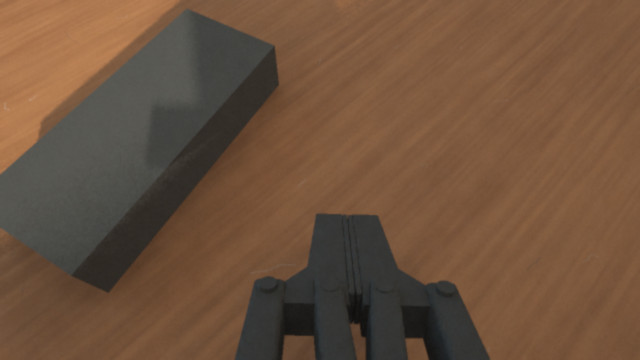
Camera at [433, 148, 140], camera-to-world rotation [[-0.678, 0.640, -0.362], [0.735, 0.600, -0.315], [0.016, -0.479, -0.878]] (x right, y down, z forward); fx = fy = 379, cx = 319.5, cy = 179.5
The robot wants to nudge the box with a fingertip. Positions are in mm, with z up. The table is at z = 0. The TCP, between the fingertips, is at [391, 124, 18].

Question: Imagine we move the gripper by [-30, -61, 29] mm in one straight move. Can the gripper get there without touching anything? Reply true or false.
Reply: true

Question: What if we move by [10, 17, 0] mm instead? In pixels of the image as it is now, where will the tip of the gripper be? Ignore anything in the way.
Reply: [364, 283]

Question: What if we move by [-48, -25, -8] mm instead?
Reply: [373, 119]

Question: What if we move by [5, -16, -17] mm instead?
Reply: [303, 225]
